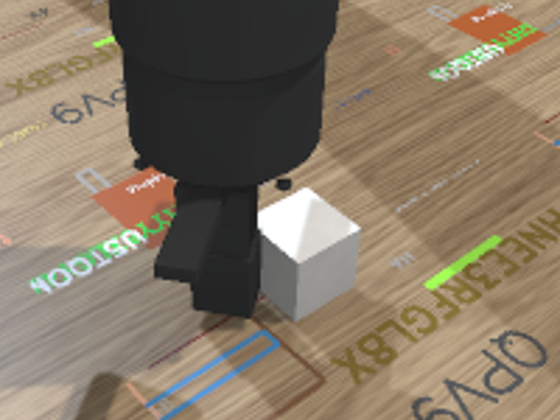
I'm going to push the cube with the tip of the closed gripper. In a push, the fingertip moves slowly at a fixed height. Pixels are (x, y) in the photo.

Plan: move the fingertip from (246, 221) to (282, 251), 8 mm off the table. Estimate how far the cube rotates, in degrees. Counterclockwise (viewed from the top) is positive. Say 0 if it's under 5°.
0
